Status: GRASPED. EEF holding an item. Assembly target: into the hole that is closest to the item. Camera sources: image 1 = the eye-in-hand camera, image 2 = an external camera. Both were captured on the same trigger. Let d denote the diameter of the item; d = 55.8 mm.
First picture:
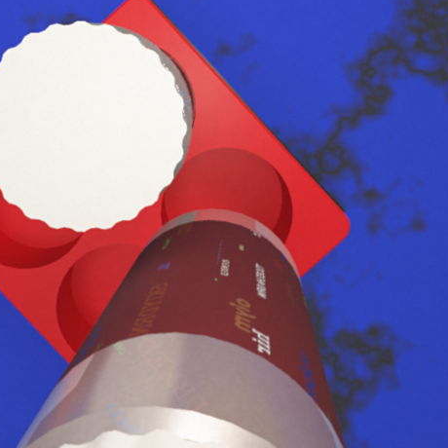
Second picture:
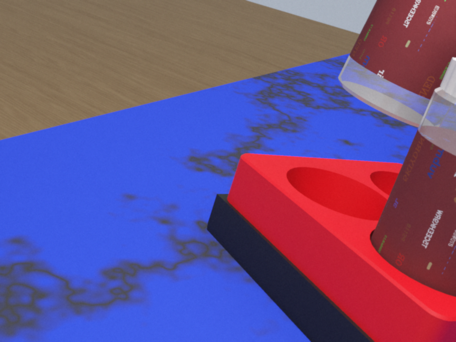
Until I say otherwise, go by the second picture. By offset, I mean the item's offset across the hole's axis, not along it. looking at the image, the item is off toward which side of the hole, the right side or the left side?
the right side
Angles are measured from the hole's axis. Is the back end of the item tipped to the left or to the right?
right
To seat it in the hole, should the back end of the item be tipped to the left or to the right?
left
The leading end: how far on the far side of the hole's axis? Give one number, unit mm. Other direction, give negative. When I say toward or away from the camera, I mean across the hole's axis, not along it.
12.4
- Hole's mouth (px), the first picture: [226, 213]
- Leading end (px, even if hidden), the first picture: [215, 290]
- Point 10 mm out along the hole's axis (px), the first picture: [228, 220]
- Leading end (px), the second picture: [386, 104]
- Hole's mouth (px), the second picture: [340, 192]
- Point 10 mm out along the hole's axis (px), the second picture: [347, 174]
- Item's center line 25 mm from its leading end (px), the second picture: [411, 58]
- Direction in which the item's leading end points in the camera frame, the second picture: [-0.39, 0.85, 0.37]
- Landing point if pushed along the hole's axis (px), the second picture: [353, 188]
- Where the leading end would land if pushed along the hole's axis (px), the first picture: [210, 239]
